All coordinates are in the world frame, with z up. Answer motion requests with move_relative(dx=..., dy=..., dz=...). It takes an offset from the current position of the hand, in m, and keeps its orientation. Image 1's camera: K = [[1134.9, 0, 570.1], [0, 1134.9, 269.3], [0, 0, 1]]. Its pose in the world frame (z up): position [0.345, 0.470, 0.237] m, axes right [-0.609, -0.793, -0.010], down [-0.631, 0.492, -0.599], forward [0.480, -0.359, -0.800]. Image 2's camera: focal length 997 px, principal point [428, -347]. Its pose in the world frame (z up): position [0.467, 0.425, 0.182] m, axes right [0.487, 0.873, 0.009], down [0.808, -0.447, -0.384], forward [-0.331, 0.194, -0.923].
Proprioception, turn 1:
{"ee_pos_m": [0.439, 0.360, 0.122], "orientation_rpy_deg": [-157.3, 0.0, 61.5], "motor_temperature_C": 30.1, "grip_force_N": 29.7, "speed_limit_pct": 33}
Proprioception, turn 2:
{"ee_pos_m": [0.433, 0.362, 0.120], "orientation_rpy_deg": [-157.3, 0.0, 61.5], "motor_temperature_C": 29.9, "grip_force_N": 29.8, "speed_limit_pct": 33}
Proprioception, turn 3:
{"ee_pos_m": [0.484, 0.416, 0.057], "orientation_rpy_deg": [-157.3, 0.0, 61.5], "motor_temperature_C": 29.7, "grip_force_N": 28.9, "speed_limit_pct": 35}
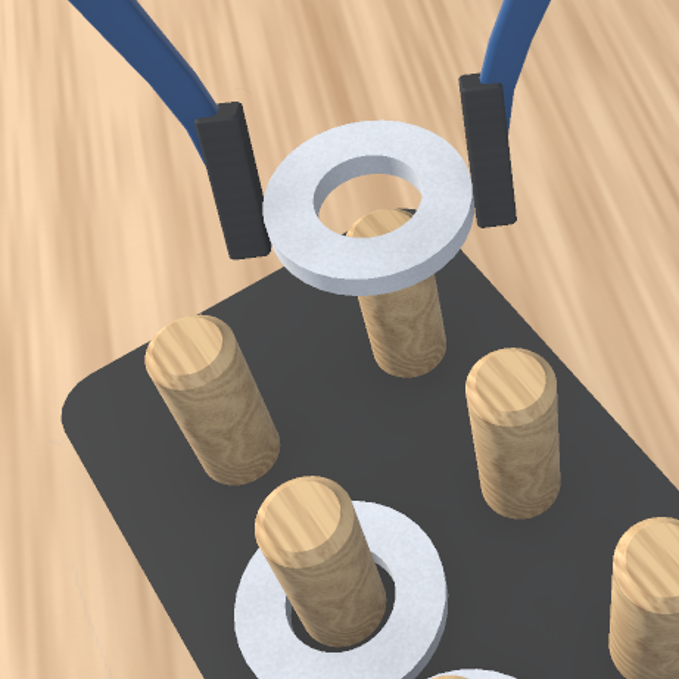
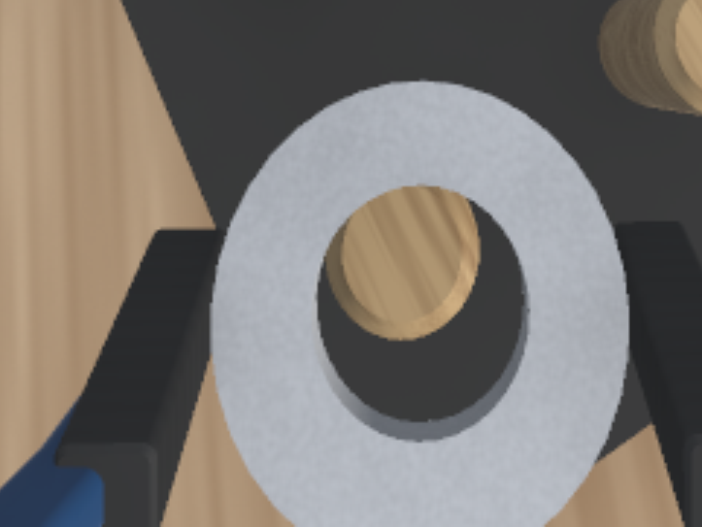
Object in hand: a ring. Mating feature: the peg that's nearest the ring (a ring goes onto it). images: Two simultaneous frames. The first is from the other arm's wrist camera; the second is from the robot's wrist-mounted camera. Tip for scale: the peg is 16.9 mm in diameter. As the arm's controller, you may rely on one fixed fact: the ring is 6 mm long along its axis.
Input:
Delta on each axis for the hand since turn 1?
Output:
[0.045, 0.056, -0.065]
